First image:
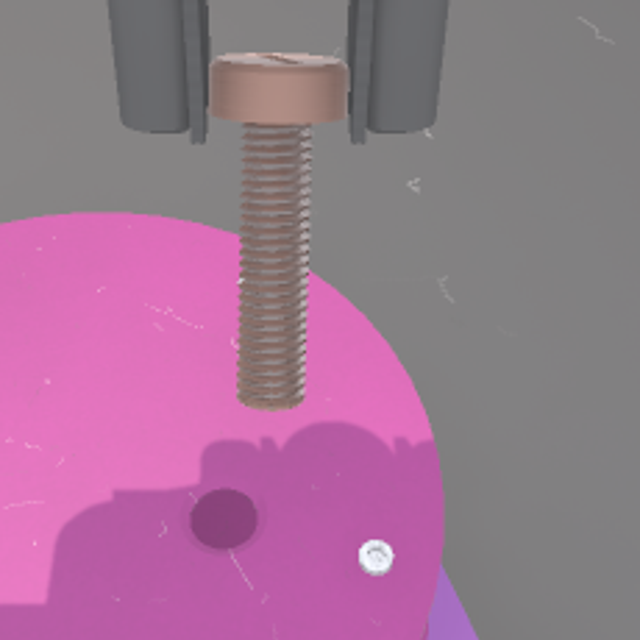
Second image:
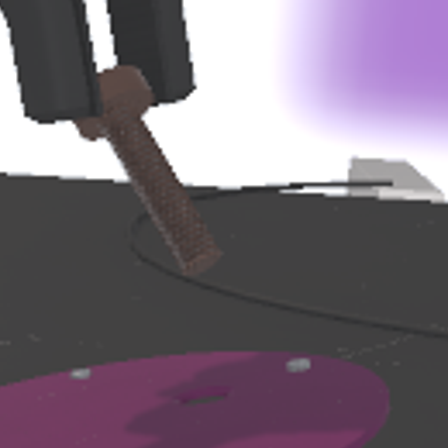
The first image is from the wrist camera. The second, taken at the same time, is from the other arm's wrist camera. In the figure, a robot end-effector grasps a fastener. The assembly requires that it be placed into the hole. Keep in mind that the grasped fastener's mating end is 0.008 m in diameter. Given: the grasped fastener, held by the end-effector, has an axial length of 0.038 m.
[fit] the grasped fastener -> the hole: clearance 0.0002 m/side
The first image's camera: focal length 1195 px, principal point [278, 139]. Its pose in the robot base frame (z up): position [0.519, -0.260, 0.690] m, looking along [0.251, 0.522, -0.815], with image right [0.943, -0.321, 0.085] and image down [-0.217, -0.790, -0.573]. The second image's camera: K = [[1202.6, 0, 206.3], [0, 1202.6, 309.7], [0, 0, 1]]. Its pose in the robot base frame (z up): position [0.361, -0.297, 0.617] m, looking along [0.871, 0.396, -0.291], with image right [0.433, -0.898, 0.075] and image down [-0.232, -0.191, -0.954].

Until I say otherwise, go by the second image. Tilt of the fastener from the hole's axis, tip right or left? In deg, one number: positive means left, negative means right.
-20

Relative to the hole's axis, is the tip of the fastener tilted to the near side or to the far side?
Near side

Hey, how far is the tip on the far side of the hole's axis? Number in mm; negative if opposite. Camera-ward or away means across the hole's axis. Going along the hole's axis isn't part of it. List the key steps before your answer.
The second image: tip at [203, 264], hole at [203, 395]
The first image: tip at [270, 398], hole at [223, 514]
Let g be the gap along the axis, d the offset away from the second image's camera, and s the offset to the right in the second image
s ≈ 3.5 mm
In the second image it looks 22.3 mm out along the axis: 0.97 g + 0.25 d = 22.3
In the first image it looks 6.0 mm across the axis (right is positive): 0.74 d + 0.68 s = 6.0
Solving: g = 21.7 mm, d = 4.9 mm
Final answer: 4.9
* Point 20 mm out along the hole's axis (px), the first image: [218, 417]
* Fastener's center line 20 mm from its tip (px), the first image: [274, 225]
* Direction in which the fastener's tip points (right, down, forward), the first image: [-0.03, 0.99, 0.16]
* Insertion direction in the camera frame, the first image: [0.00, 0.76, 0.66]
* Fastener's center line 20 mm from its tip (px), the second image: [149, 171]
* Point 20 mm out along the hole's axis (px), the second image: [185, 282]
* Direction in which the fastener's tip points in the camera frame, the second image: [0.48, 0.84, -0.24]
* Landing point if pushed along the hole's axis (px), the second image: [222, 385]
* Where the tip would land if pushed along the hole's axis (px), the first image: [271, 506]
